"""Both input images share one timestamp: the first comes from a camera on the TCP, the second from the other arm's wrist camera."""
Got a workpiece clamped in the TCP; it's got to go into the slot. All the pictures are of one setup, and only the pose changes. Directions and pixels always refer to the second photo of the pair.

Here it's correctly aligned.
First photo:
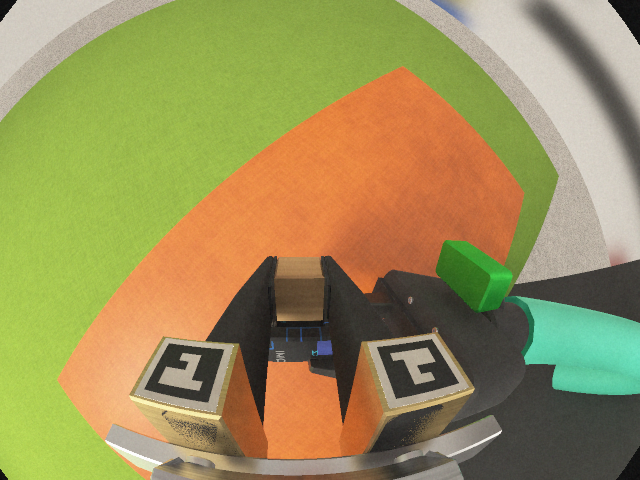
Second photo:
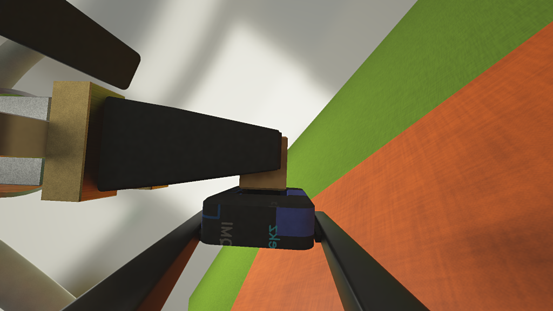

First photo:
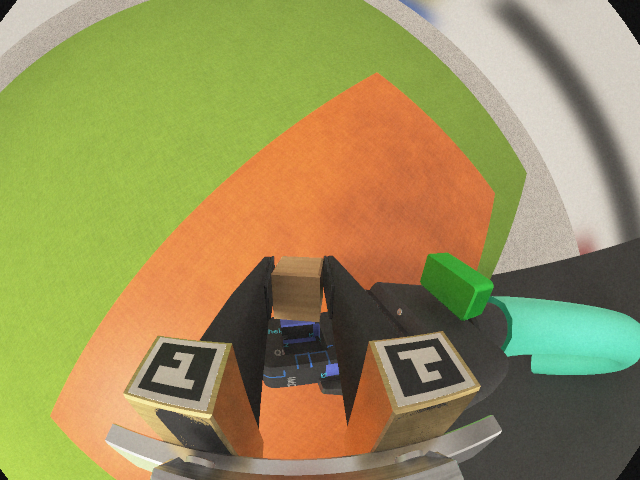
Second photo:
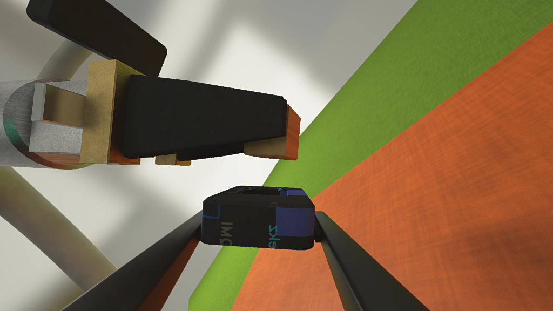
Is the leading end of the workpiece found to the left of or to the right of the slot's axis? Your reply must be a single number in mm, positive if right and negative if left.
3.0
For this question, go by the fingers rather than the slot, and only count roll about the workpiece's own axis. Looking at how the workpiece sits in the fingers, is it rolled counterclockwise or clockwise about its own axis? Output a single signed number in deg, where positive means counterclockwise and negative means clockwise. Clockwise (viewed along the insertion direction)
-10
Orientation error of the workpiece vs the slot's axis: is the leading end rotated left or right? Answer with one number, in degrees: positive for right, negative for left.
-3
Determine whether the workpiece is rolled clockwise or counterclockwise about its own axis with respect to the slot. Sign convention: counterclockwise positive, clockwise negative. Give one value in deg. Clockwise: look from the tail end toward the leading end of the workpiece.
-18
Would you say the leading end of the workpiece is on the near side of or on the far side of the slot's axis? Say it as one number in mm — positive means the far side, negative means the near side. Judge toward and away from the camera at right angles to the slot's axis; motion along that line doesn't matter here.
0.9
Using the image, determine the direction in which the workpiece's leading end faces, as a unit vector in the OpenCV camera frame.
[-0.09, 0.99, -0.05]

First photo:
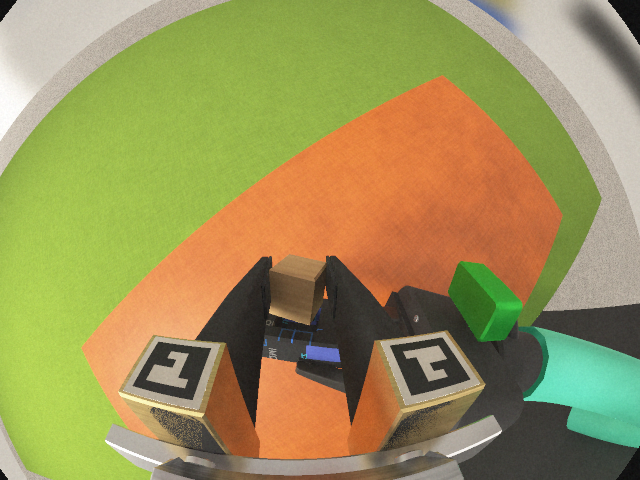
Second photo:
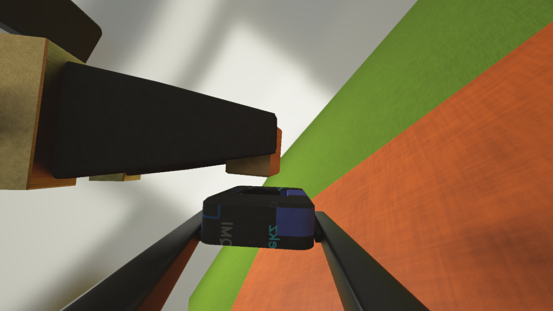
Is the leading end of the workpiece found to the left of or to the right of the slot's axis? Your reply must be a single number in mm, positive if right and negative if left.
-5.9
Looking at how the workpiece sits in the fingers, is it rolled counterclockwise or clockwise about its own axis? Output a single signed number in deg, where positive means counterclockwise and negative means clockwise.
-21
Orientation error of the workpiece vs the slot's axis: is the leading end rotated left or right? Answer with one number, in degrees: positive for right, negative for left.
-1
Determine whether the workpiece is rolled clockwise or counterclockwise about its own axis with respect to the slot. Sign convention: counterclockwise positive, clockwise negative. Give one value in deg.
-10
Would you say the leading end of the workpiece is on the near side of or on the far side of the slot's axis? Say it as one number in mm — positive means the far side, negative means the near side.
1.0
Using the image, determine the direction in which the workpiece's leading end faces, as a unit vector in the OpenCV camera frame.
[-0.07, 1.00, 0.01]

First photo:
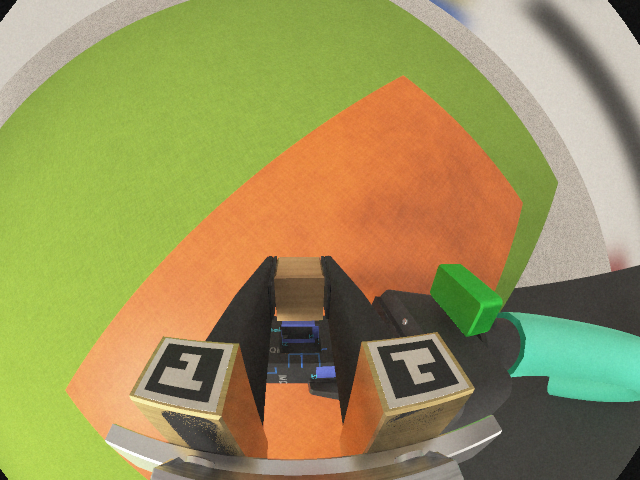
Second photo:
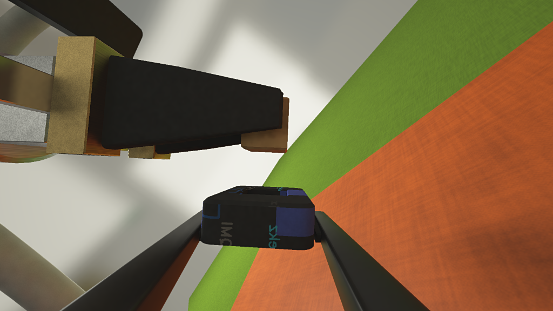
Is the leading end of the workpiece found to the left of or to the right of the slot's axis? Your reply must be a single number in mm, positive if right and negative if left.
-0.1
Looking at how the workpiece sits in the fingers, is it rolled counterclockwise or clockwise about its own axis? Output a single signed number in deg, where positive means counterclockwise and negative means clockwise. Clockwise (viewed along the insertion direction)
0
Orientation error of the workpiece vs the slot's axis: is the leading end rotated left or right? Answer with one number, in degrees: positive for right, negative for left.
0
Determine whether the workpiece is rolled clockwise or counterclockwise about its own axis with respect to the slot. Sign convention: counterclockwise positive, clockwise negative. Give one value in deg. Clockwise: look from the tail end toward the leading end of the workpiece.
0
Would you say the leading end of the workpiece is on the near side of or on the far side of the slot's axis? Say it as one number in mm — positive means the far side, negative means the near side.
0.0
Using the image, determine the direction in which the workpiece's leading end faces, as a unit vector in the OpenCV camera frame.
[-0.04, 1.00, -0.06]

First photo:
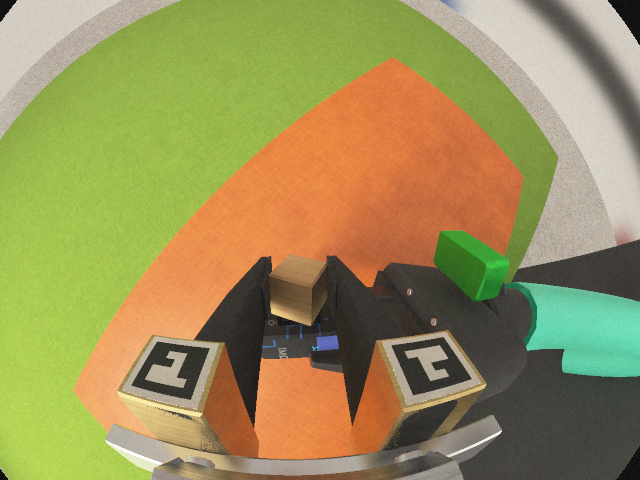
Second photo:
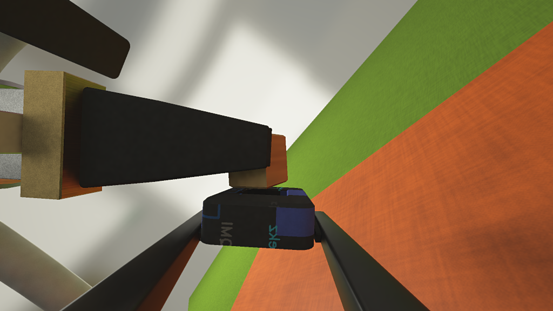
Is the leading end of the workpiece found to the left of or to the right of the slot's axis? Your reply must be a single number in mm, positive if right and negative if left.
-2.8
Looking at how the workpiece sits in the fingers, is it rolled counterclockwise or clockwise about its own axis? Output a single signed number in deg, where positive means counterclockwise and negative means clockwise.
-25
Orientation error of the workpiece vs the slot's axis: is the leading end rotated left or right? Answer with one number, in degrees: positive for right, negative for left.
5
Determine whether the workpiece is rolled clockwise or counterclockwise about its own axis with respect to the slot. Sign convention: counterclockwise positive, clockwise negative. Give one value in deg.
-25
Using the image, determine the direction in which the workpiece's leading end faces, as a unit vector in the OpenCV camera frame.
[0.05, 1.00, 0.01]

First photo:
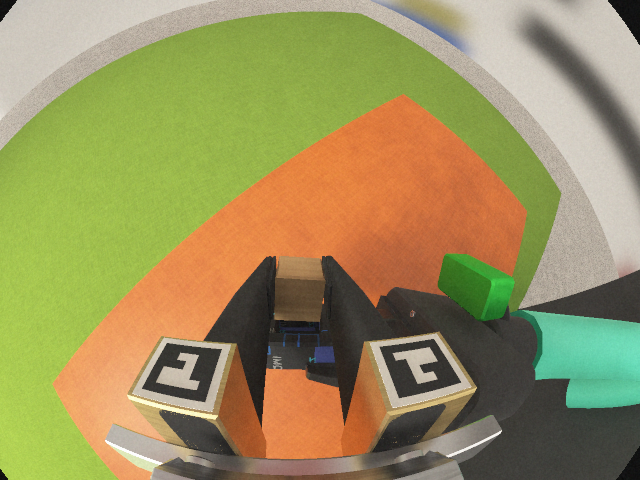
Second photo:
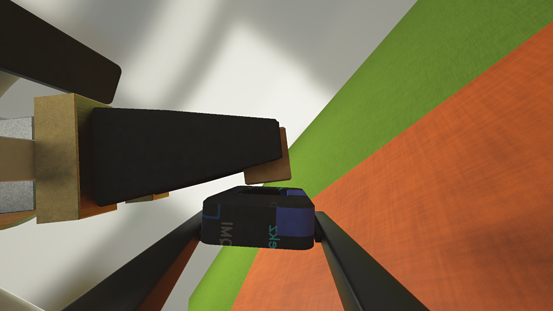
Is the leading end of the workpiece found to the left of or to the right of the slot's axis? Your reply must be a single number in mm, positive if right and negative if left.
2.3
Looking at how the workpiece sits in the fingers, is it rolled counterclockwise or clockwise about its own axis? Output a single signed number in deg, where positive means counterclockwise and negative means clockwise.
0
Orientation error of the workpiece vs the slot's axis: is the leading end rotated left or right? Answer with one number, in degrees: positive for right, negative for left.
9
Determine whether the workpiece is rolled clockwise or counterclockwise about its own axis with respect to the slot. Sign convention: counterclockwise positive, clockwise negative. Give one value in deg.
2
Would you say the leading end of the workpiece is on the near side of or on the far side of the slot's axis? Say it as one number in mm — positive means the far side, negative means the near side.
0.6
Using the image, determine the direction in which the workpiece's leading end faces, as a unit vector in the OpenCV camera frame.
[0.12, 0.99, 0.01]
